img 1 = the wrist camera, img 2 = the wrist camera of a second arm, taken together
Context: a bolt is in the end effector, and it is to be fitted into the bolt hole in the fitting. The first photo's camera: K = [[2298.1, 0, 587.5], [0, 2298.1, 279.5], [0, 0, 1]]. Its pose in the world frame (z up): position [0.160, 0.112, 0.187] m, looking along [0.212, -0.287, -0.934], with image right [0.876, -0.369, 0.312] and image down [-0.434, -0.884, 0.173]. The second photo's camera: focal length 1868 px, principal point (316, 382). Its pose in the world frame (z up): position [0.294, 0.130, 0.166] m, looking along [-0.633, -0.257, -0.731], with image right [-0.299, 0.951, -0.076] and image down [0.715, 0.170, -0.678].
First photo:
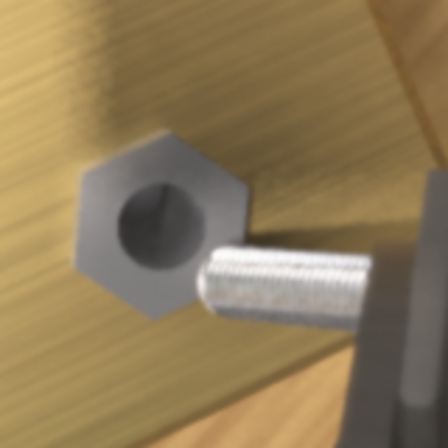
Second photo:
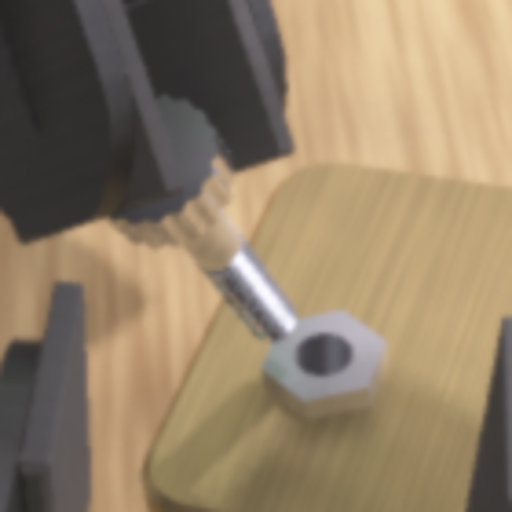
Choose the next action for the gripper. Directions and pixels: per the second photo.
Tilt the bolt's back end 13° to the right and 21° further from the camera, pivoting on its leading end. Shift the bolt 4.6 mm to the right. Then guide it straight in.
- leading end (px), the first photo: (227, 282)
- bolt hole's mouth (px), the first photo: (162, 227)
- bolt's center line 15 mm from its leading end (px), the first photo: (358, 293)
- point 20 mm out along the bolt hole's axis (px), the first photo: (206, 276)
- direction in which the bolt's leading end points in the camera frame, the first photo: [-0.67, -0.05, 0.74]
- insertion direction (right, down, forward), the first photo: [-0.31, -0.17, 0.93]
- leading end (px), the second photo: (274, 321)
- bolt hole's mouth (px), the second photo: (323, 354)
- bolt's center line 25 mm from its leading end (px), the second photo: (194, 217)
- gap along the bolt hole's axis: 6.0 mm
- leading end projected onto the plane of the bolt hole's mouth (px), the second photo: (279, 361)
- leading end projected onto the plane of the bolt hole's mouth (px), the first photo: (213, 267)
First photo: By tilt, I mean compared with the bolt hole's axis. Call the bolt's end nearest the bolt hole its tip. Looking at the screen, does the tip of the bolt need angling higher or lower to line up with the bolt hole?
Higher
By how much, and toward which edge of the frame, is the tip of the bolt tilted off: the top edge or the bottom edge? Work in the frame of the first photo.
5° toward the bottom edge
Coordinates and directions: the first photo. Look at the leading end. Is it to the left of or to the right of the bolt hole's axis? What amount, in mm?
right, 3.5 mm
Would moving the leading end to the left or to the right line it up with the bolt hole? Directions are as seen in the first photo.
left
